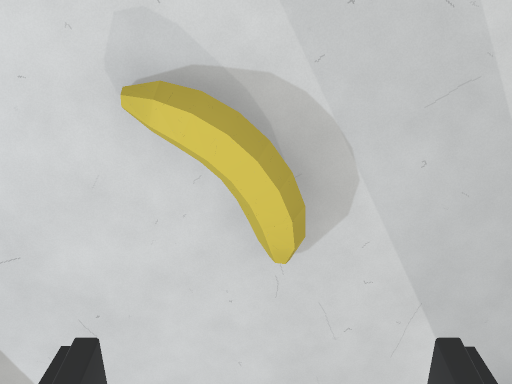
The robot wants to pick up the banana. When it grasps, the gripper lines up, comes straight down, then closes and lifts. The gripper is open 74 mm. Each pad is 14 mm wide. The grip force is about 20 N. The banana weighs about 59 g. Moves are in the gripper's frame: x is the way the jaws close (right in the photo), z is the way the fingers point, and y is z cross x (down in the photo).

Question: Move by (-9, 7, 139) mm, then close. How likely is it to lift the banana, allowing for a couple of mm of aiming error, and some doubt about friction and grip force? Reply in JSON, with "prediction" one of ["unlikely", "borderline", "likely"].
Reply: {"prediction": "borderline"}

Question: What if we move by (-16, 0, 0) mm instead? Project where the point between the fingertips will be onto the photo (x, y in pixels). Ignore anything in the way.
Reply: (195, 364)
